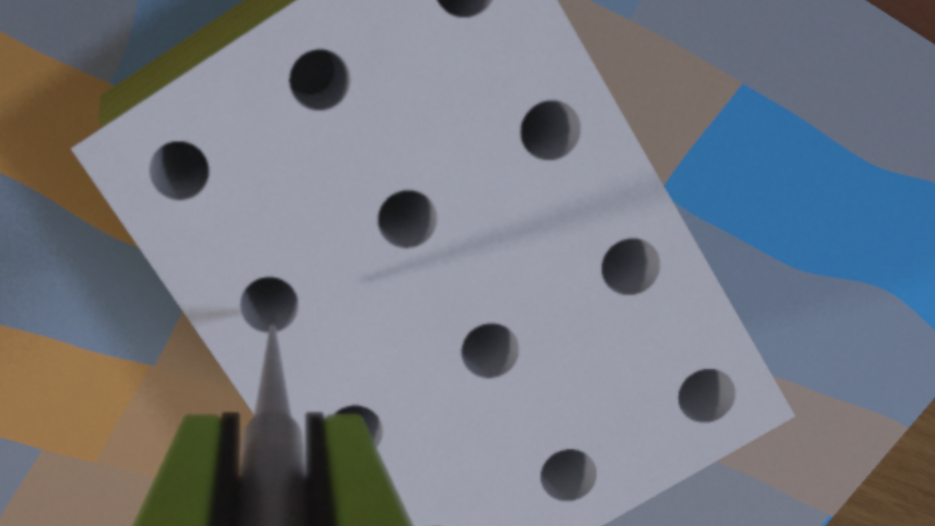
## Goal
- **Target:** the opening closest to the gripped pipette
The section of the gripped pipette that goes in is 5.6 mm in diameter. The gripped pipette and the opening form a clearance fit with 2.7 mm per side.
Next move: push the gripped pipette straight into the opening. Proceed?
Yes. It's lined up and straight, so slide it straight in.
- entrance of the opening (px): [269, 304]
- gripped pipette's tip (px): [272, 327]
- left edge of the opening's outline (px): [240, 304]
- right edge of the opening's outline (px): [298, 305]
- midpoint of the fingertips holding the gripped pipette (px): [272, 479]
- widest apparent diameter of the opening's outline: 58 px
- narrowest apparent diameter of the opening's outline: 56 px
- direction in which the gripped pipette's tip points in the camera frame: [0.00, -0.19, 0.98]
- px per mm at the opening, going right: 5.3
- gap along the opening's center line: 11.5 mm
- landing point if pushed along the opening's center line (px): [272, 308]
